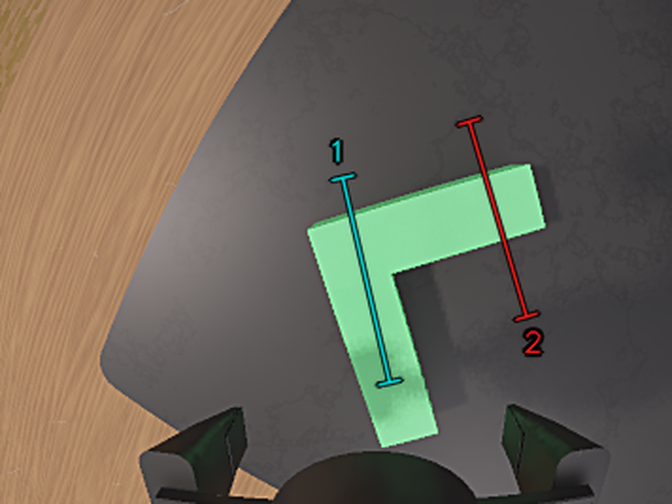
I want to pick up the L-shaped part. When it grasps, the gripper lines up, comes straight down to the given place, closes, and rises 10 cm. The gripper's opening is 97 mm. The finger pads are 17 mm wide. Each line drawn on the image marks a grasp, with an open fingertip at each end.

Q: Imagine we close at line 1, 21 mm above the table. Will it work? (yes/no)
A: no
